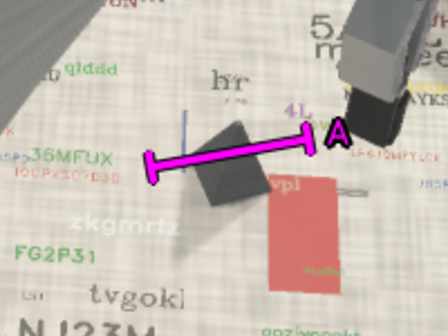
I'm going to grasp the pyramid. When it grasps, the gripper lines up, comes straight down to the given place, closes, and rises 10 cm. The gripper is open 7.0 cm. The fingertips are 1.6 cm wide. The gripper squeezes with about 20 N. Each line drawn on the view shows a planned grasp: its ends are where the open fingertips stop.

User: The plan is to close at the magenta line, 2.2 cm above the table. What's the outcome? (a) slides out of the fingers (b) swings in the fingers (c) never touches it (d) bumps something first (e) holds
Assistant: e
